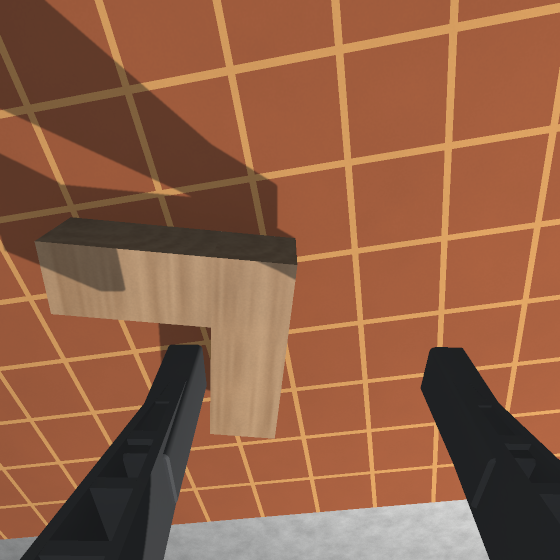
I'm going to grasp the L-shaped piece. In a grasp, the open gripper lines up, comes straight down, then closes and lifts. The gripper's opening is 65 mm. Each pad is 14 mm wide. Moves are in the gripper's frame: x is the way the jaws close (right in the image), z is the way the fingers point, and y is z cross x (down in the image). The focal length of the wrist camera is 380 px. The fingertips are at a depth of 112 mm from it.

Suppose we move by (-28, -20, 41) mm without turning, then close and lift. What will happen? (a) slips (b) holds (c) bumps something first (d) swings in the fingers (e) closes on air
c

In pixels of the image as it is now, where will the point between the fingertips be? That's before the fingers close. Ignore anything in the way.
(233, 249)

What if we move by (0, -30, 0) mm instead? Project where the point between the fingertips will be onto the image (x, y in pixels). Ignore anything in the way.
(320, 278)

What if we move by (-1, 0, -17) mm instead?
(314, 411)

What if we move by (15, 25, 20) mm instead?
(347, 385)
